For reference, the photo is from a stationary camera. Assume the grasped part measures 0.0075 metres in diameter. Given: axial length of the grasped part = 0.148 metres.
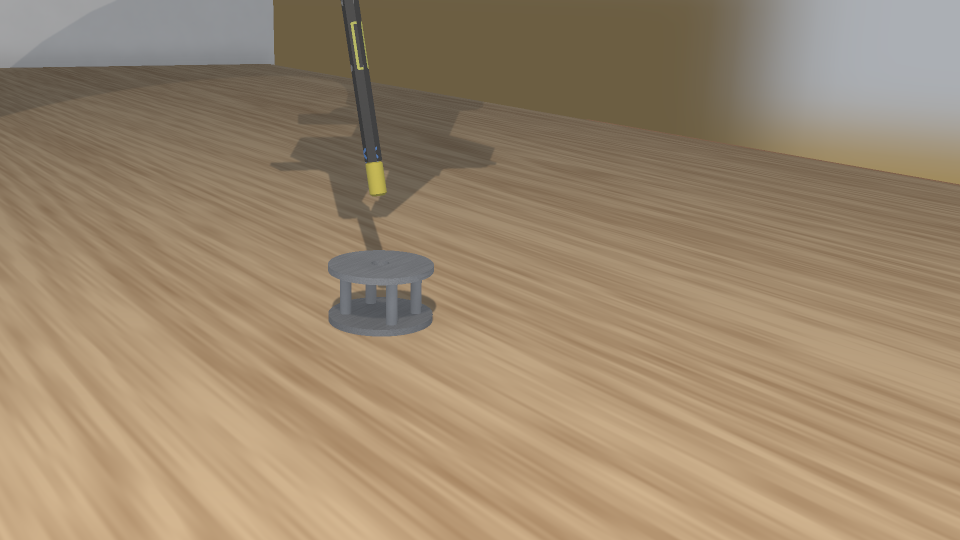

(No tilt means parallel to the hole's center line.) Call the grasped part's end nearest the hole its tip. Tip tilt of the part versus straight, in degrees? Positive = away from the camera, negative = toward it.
-7°

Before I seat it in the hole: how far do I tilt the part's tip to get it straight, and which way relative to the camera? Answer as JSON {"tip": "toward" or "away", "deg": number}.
{"tip": "away", "deg": 7}

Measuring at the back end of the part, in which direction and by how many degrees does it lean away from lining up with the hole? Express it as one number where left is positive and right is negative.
+9°

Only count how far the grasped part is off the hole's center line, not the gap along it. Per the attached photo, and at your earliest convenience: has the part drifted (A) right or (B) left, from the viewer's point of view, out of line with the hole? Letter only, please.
B
